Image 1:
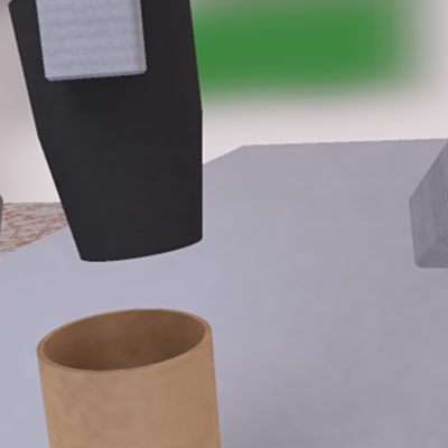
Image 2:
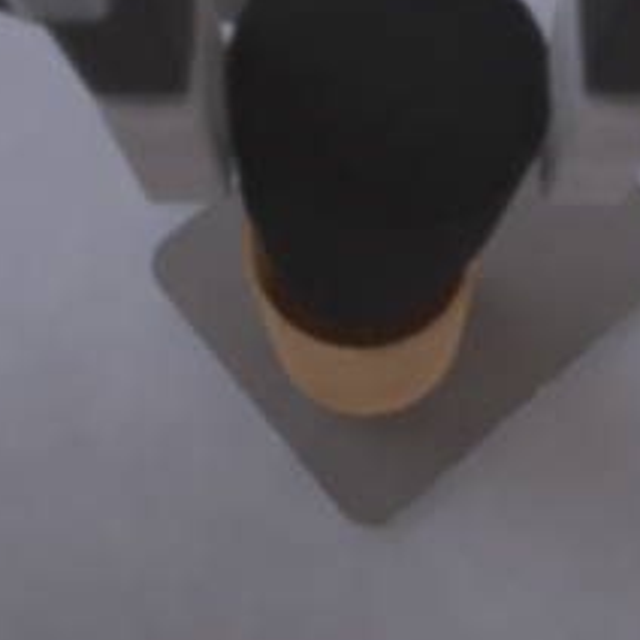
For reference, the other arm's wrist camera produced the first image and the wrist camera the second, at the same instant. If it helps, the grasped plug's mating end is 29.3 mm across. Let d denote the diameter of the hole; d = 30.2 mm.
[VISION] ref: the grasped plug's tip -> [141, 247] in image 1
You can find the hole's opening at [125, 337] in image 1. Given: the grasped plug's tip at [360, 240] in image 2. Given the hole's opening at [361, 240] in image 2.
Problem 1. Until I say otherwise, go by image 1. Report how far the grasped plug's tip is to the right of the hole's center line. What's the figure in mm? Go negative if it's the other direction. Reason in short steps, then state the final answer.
Tip at [141, 247], hole at [125, 337]
Gap along the axis ≈ 17.0 mm
Pushed straight in, it lands at [150, 335]
Its miss has a component of 25.4 px to the right
Scale that way ≈ 5.38 px/mm
Offset = 25.4 / 5.38 = 4.7 mm
Final answer: 4.7
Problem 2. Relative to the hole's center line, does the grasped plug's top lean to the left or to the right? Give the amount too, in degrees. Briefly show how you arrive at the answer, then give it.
Tip at [141, 247]
20 mm back along its center line: [123, 137]
If it were straight, that would be at [130, 137]
The difference has a component of 7.6 px to the left
At about 5.68 px/mm, that's 7.6 / 5.68 = 1.3 mm
Its top leans asin(1.3 / 20) = 4° that way, so its tip points to the right
Final answer: 4° left
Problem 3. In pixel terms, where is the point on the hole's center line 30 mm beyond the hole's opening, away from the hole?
[108, 178]
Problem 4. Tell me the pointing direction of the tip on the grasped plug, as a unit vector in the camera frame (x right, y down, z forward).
[0.15, 0.98, 0.15]
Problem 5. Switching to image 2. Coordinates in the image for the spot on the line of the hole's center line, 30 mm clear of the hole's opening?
[356, 170]
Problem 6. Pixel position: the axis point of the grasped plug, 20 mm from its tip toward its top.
[372, 177]
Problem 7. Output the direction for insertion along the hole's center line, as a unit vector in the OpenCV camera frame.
[0.00, 0.34, 0.94]
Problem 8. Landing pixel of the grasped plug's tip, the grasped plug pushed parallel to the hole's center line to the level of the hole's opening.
[362, 273]
